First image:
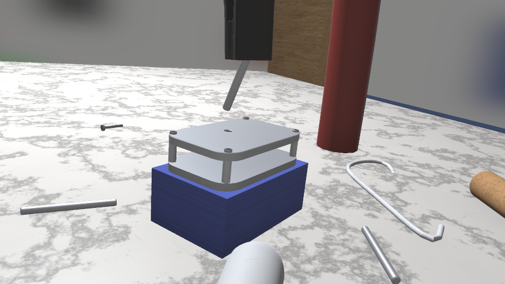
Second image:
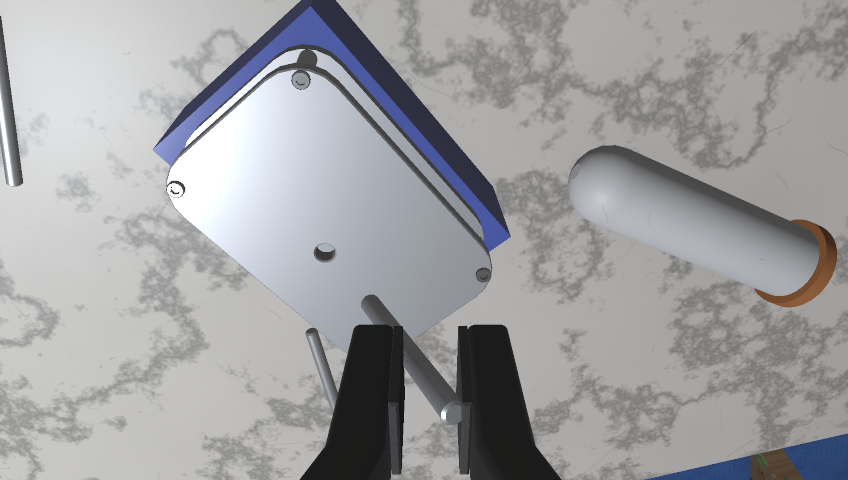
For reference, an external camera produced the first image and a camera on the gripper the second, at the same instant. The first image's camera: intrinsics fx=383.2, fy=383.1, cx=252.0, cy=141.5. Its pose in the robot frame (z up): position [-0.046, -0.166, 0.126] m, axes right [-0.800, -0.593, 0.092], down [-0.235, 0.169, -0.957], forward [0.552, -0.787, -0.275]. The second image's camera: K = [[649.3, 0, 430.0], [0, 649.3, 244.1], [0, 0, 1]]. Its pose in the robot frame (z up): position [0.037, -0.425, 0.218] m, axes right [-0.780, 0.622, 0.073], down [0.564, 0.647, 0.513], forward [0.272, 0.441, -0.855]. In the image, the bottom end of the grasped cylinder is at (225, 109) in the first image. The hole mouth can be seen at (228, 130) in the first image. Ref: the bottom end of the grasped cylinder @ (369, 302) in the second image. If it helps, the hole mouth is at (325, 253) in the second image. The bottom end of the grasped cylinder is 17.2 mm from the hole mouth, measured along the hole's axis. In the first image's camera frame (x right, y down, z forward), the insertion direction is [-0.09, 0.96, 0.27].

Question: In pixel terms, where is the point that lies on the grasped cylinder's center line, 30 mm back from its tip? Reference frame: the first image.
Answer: (243, 66)
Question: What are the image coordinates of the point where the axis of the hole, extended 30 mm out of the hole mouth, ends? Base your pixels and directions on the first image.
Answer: (231, 86)
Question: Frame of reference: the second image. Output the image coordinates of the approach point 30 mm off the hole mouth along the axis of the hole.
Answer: (317, 318)
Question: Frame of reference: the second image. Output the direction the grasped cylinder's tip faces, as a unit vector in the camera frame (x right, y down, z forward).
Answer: [-0.36, -0.28, 0.89]
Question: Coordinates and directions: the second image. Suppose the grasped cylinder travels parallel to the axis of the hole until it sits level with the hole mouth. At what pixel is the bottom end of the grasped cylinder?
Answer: (370, 267)
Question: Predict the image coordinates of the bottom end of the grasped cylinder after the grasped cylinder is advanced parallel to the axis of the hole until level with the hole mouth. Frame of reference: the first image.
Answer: (224, 135)
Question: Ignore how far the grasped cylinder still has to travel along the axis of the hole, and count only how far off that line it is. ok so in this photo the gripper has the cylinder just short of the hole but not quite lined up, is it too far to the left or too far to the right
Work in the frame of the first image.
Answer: too far to the left
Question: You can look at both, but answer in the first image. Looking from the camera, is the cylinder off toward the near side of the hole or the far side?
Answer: Near side
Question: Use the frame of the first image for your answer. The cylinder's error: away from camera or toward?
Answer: Toward the camera.
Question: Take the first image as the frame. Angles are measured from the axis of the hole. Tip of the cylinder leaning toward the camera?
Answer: No
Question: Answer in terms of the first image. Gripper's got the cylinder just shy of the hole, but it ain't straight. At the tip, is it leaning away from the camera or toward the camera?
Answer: Away
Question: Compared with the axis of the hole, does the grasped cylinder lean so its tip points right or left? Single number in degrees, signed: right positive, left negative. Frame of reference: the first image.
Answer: -16
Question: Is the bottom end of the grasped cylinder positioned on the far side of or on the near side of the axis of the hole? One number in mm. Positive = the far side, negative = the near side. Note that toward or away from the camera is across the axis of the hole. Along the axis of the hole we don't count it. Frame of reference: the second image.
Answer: 3.8
